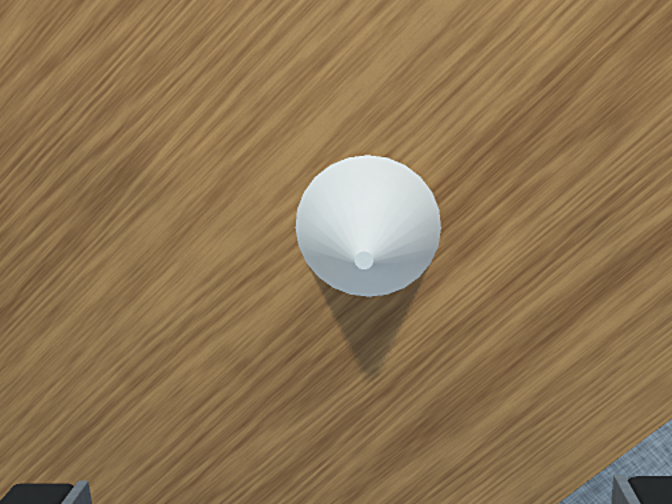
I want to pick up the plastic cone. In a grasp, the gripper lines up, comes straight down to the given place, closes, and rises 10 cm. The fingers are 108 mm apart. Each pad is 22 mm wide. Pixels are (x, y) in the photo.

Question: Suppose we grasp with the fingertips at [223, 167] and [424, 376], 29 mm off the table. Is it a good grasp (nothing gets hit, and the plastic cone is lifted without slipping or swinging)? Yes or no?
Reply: No
